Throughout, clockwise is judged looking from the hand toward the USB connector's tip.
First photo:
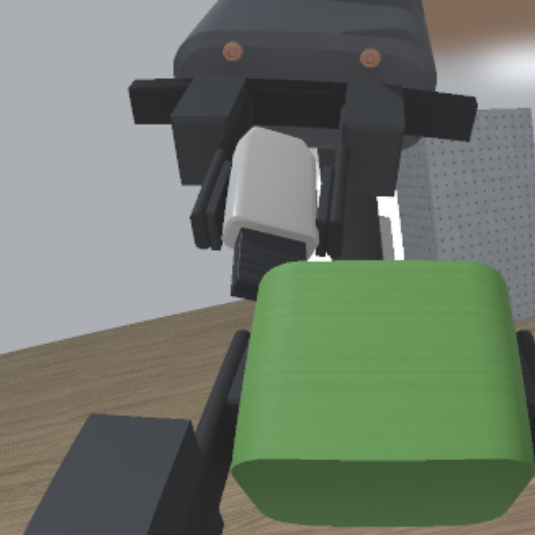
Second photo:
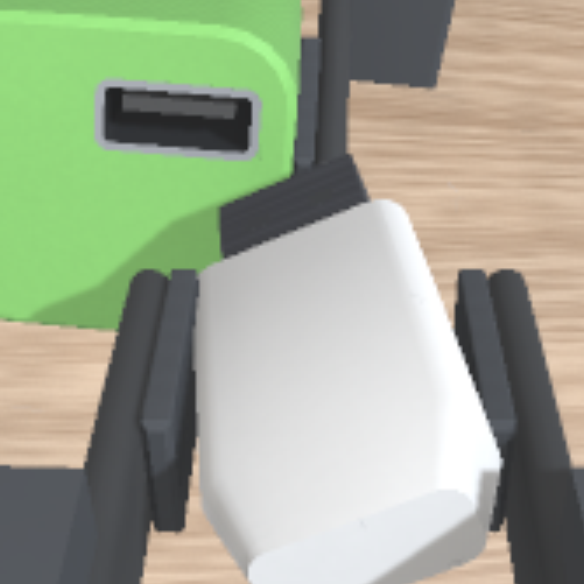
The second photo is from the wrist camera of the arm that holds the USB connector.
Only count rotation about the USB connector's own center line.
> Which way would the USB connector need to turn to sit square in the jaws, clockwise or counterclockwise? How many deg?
Clockwise, 21°
